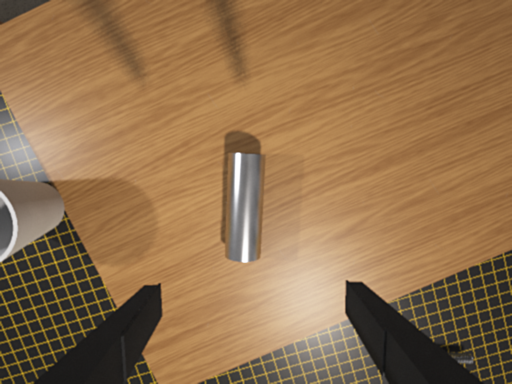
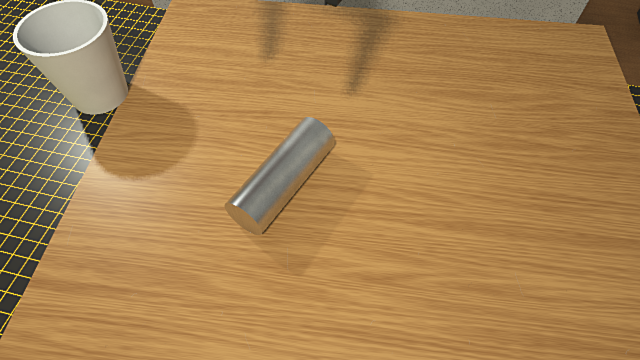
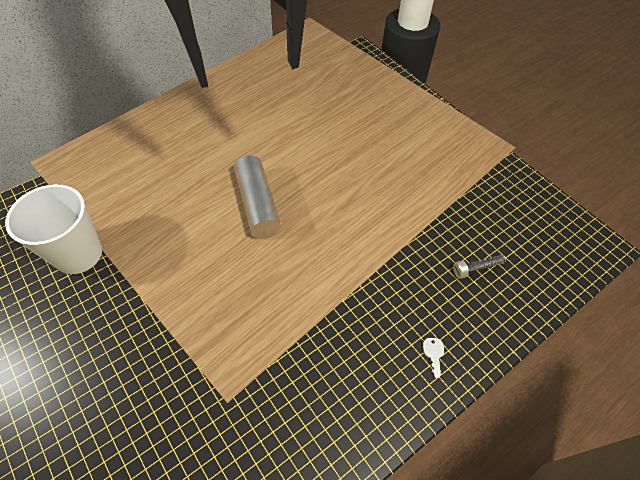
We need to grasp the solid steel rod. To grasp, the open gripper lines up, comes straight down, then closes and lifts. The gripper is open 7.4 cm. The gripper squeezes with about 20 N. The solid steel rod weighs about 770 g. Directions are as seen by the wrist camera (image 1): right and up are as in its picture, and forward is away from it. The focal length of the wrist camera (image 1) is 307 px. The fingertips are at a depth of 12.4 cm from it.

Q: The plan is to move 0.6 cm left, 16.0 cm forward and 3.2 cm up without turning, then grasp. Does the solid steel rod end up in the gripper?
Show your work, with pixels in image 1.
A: Open fingertips: (208, 204) and (288, 203)
Their height above the table: 3.1 cm
Way in: clear.
The fingers overlap it by 0.5 cm from their tips.
They meet a corner or a slope.
That's too steep for friction to hold.
Answer: No

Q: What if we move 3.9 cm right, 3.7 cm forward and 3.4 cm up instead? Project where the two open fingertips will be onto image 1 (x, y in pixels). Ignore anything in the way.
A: (258, 210) and (399, 208)

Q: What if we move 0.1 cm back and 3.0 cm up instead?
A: (160, 226) and (345, 223)

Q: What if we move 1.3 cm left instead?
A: (129, 299) and (312, 296)

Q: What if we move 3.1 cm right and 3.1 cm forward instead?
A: (242, 277) and (388, 275)

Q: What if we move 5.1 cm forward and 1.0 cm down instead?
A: (189, 286) and (319, 284)

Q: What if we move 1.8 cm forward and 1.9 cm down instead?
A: (173, 328) and (334, 325)

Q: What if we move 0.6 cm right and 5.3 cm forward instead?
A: (200, 267) and (328, 265)
